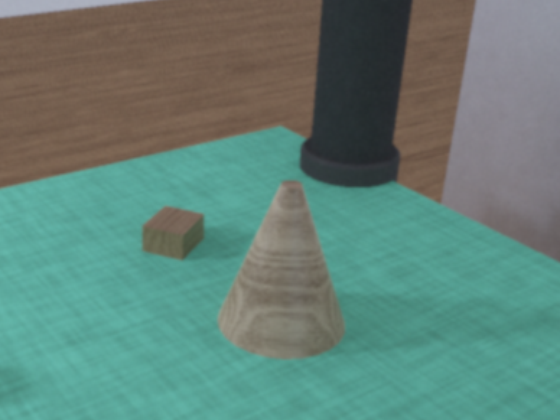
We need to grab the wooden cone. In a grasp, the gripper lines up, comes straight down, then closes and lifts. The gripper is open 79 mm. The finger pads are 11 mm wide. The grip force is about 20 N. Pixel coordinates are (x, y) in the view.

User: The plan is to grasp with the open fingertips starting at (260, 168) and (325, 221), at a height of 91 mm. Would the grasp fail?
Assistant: No.
